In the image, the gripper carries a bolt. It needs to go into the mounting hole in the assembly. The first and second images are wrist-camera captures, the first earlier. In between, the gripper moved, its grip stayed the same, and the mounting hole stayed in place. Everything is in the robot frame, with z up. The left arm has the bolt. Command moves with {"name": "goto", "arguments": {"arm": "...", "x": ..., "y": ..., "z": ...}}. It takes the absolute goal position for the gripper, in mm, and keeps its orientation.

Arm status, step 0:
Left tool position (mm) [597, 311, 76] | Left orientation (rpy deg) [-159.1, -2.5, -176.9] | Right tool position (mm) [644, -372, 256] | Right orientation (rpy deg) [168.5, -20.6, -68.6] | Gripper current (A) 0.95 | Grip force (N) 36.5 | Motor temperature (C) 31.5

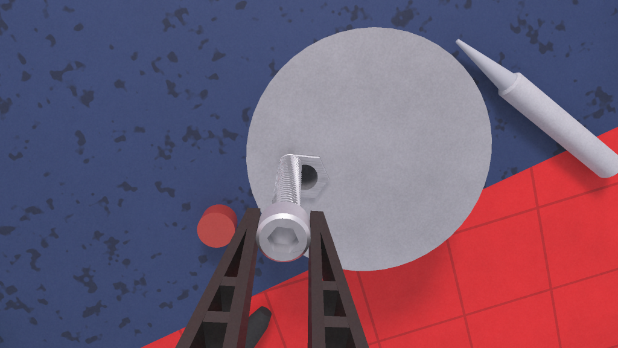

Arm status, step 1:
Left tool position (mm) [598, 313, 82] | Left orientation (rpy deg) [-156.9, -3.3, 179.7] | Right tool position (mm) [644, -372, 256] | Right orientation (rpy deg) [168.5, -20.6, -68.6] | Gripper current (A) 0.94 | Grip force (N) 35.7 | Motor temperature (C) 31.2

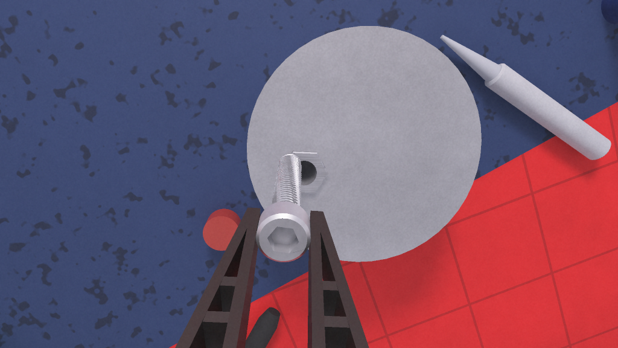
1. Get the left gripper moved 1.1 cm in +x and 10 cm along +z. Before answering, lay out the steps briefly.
Now at [598, 313, 82]
Move by [11, 0, 100]
x: 598 + 11 = 609
y: 313 + 0 = 313
z: 82 + 100 = 182
Answer: {"name": "goto", "arguments": {"arm": "left", "x": 609, "y": 313, "z": 182}}
